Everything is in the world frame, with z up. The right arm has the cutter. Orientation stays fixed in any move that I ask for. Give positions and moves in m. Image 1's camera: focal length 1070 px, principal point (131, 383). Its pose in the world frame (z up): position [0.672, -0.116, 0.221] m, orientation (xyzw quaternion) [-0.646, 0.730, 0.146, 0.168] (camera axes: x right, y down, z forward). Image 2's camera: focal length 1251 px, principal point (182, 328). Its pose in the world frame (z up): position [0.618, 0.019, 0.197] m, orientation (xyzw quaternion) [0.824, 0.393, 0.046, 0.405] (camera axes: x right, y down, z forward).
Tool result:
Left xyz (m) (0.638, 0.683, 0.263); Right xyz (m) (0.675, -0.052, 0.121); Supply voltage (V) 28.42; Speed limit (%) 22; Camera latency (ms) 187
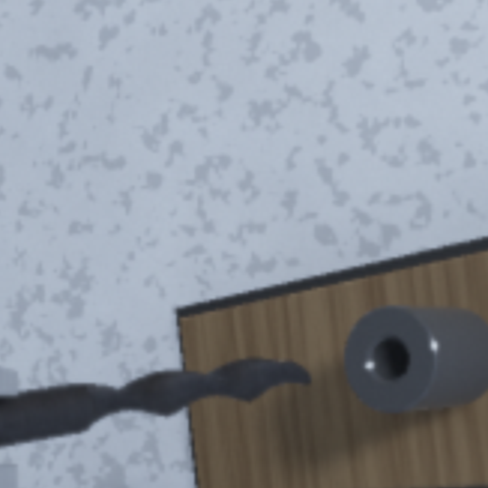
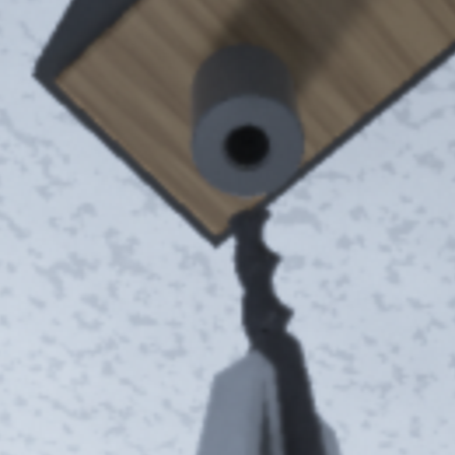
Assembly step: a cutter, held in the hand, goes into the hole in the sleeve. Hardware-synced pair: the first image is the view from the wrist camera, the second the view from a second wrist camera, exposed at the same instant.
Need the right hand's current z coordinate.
0.121
